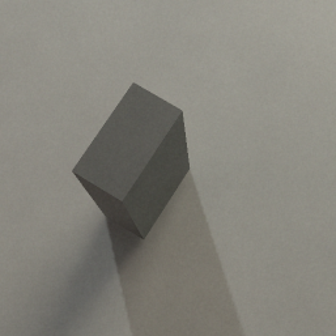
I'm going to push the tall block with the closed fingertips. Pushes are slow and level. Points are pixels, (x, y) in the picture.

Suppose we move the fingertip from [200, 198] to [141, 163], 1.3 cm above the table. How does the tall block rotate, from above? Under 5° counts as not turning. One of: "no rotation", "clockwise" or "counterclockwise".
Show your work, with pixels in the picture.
In the picture, it goes mostly left.
The center of mass is at [139, 169]. Projected to the push's height, it's at [146, 187].
The push's line passes above the center of mass.
Pushing left, above the center of mass, turns it counterclockwise.
Answer: counterclockwise
